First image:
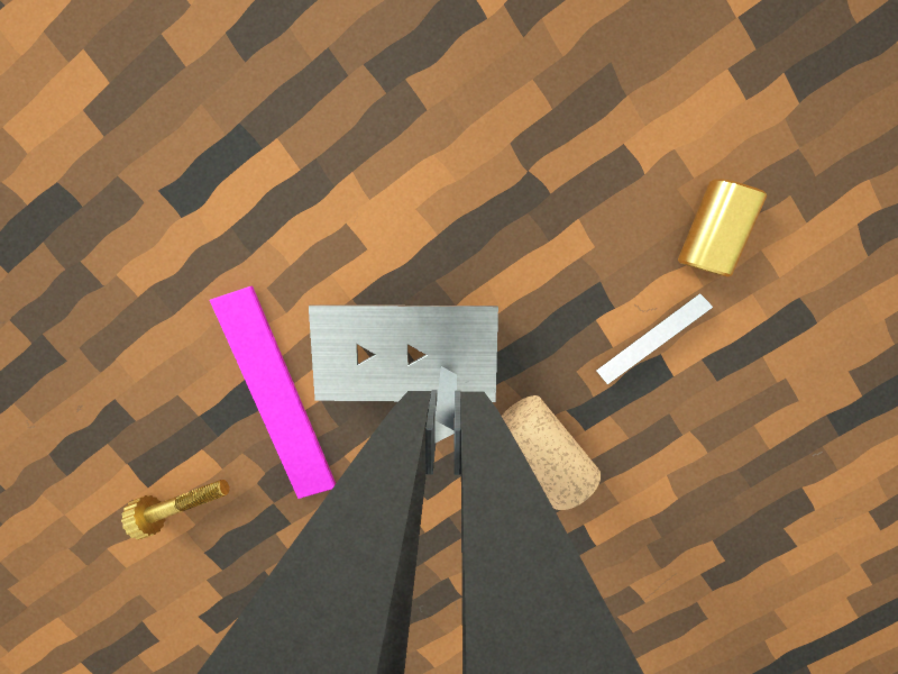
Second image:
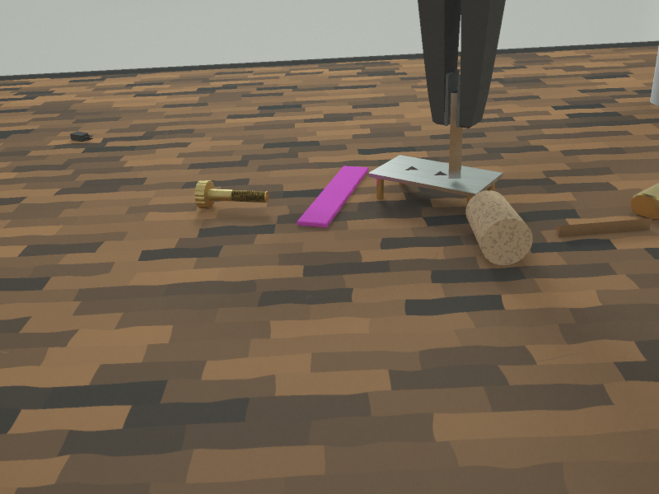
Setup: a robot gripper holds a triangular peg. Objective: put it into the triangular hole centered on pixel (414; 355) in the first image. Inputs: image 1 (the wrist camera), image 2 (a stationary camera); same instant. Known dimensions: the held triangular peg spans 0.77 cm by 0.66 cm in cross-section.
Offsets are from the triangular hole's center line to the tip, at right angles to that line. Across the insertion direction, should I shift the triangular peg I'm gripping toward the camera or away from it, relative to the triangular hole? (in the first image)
I should shift it toward the camera.
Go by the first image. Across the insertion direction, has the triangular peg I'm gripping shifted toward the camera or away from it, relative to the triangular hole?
It has shifted away from the camera.
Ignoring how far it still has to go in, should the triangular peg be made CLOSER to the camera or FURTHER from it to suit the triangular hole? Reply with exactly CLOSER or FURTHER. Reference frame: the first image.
CLOSER
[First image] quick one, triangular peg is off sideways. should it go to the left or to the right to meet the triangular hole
to the left
